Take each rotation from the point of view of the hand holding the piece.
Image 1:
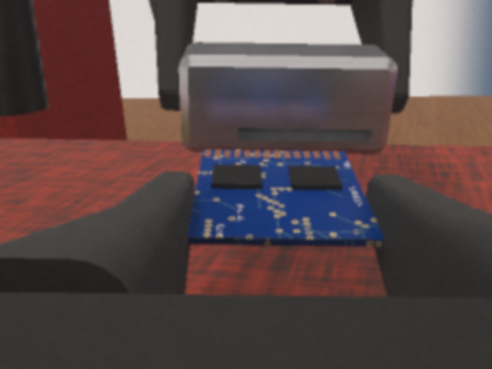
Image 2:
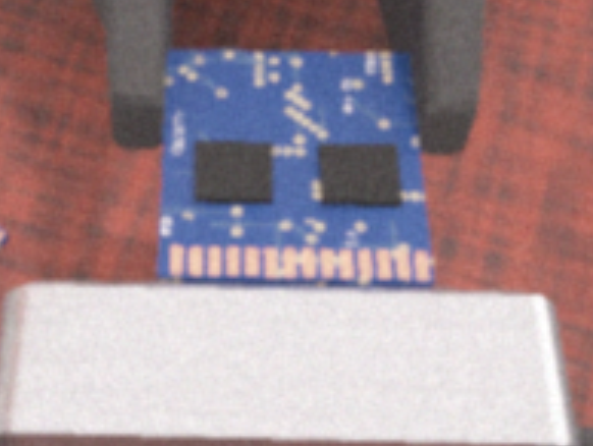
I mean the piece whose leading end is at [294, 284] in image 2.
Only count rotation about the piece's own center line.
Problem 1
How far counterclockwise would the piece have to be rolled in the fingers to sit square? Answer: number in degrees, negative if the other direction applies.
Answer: 0

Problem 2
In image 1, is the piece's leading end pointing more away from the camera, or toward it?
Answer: away

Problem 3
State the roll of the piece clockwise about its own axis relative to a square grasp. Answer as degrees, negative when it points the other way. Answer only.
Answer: 0
